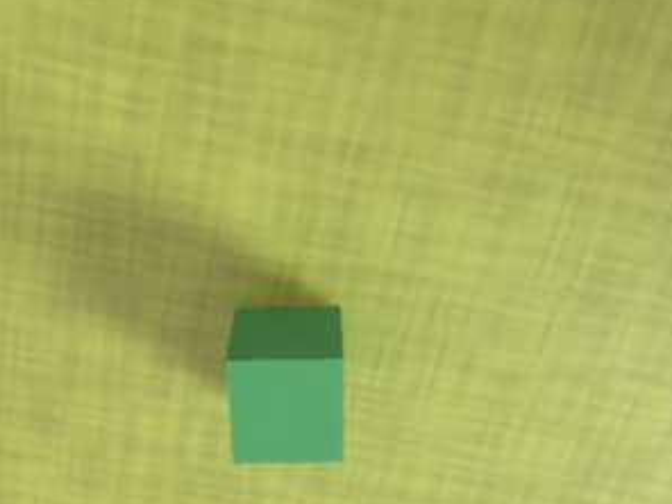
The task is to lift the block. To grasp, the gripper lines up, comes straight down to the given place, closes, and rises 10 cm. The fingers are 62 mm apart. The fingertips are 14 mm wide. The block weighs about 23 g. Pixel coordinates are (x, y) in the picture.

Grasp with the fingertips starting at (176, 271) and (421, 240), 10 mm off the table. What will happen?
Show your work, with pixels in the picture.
Way in: clear.
Between the pads: nothing. They close 9 mm to the side of it.
Answer: The fingers miss it, and close on air.
